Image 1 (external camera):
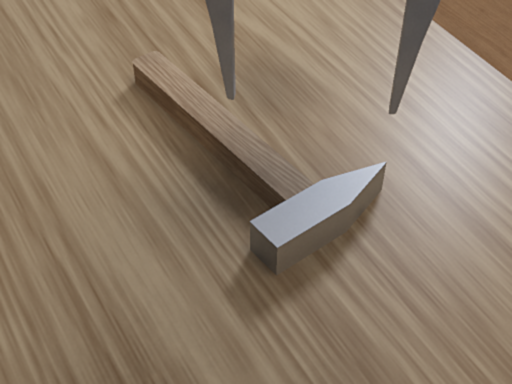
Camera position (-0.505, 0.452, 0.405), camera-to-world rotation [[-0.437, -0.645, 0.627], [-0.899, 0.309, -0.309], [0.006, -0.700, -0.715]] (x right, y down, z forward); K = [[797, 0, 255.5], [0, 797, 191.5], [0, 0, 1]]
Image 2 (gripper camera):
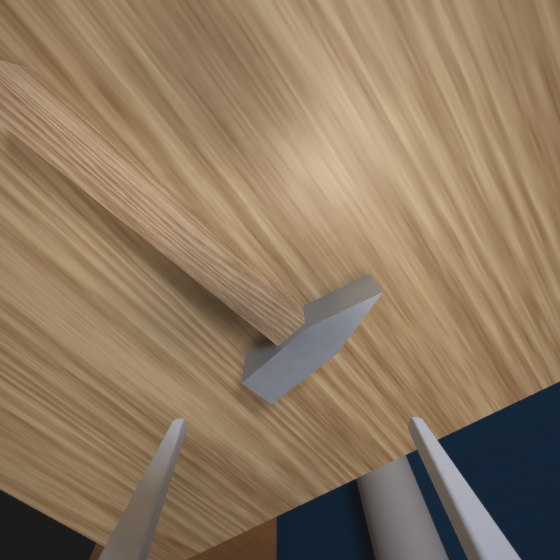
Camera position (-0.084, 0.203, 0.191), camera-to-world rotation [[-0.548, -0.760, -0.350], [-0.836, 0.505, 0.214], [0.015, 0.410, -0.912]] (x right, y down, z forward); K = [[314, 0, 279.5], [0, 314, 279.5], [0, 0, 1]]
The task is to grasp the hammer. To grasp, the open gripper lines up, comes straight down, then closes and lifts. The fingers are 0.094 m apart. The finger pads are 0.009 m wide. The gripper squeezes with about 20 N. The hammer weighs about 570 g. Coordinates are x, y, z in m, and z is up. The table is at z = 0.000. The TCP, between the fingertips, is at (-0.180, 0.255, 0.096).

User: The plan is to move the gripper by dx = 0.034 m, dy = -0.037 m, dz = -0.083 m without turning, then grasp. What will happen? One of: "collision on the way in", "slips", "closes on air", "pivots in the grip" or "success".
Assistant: collision on the way in

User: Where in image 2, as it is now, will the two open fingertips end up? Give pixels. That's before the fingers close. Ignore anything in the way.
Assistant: (232, 249) and (389, 250)

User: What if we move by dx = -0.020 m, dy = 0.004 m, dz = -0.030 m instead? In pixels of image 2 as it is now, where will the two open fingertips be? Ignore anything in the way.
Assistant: (218, 402) and (394, 401)

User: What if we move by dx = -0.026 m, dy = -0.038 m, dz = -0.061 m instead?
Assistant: (289, 338) and (445, 338)
